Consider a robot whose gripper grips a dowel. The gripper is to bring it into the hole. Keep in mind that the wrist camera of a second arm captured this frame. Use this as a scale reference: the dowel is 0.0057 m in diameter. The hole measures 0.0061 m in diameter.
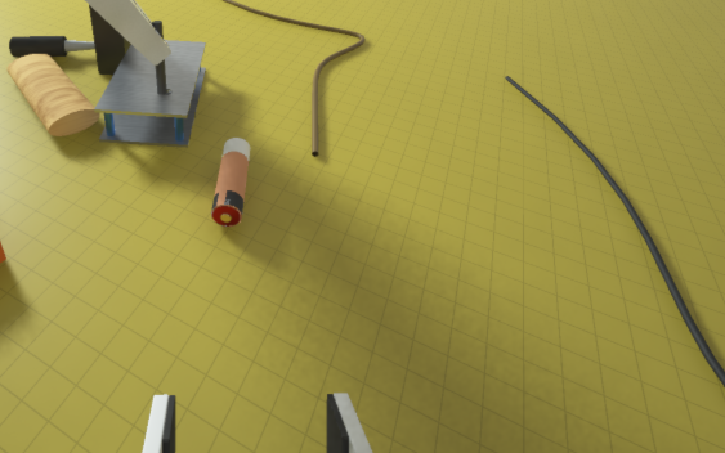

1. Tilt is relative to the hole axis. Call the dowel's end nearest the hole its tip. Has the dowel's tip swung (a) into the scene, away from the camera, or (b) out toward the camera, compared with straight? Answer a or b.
b

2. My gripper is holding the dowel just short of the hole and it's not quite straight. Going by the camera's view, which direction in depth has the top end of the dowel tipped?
Away from the camera

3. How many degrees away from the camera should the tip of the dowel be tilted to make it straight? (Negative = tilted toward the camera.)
9°

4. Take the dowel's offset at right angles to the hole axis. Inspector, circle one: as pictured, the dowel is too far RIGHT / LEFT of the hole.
Left

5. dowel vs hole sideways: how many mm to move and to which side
2.5 mm, right
